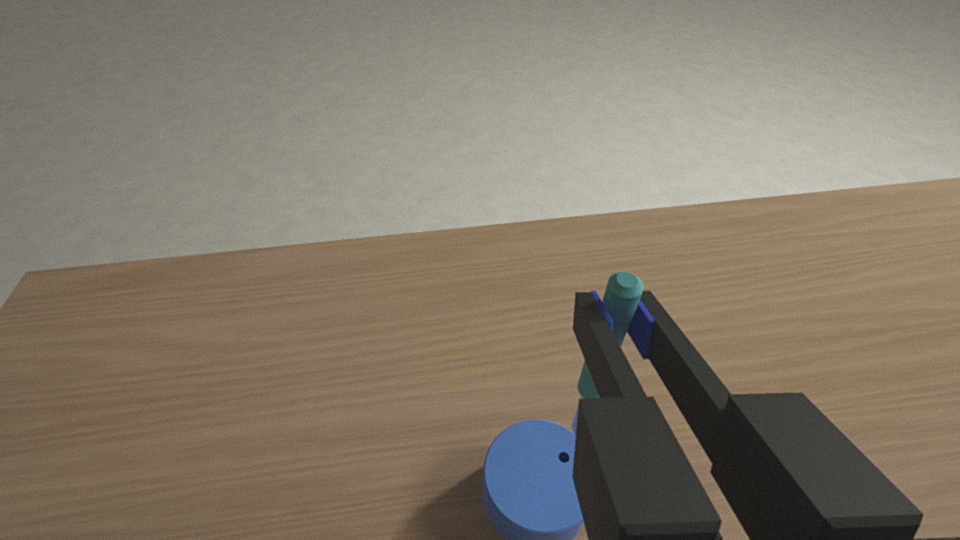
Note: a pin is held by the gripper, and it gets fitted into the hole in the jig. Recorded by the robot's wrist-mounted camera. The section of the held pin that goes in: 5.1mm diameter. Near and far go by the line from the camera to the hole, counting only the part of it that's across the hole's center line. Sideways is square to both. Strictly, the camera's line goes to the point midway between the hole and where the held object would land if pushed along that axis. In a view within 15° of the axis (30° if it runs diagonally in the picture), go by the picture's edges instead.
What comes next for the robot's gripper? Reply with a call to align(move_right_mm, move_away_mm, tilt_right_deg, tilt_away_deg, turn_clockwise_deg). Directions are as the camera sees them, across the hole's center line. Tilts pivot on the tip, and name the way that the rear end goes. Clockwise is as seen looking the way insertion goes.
align(-1.7, 3.0, -1, 2, 0)
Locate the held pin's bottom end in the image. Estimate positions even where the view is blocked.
(575, 434)
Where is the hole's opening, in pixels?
(563, 457)
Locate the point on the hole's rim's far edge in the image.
(565, 452)
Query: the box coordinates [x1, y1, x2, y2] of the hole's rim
[558, 451, 569, 462]
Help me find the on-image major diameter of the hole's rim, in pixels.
12 px
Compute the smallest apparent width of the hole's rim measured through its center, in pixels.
10 px
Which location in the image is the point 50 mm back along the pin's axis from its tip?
(595, 373)
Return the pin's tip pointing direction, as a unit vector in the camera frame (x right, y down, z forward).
[0.00, 0.68, 0.74]
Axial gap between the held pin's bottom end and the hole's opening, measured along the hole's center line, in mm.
31.6 mm
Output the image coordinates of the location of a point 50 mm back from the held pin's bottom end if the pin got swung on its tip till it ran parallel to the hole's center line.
(594, 369)
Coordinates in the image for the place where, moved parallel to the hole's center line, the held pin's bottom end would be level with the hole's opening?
(565, 464)
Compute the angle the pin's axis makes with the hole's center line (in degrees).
2°
